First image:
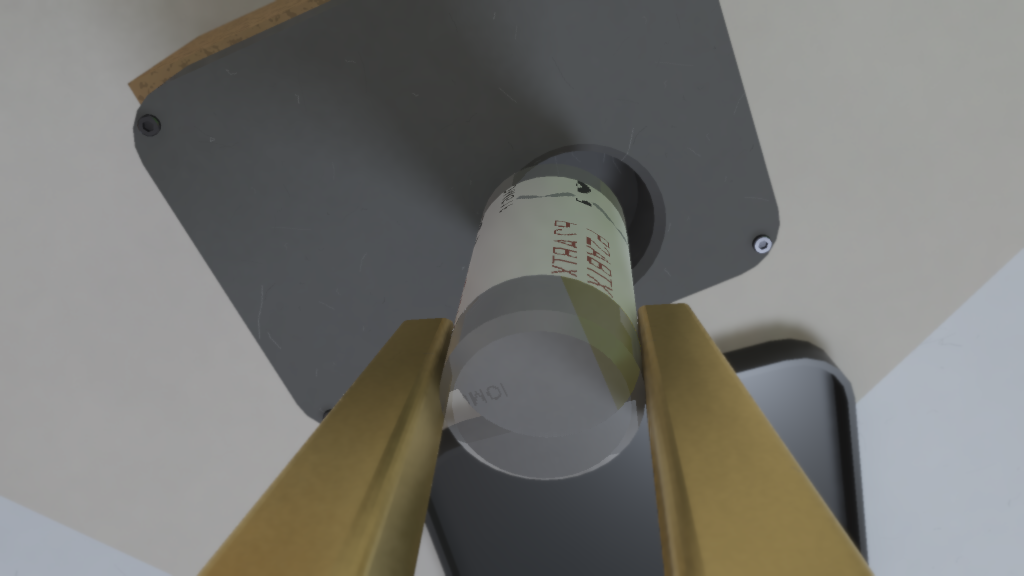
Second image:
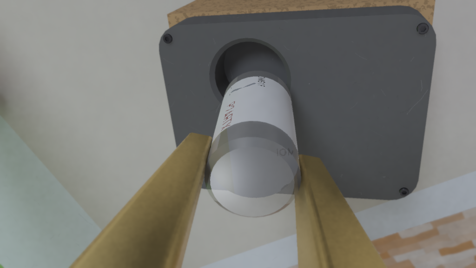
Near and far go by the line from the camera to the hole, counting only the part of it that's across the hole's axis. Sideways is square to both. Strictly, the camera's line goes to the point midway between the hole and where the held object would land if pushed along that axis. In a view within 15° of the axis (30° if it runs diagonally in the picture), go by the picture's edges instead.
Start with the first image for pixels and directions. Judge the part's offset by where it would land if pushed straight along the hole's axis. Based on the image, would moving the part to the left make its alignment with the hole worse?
Yes

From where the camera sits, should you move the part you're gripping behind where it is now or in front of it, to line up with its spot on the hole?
Behind

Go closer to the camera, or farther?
Farther.

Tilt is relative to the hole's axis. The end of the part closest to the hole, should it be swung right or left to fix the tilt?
It should be swung left.
